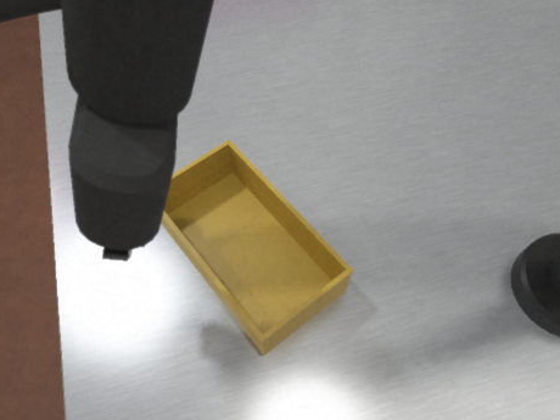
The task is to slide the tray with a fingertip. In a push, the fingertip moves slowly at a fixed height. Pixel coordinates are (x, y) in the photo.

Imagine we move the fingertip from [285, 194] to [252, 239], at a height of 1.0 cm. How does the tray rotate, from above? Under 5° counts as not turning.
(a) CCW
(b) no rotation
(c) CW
b
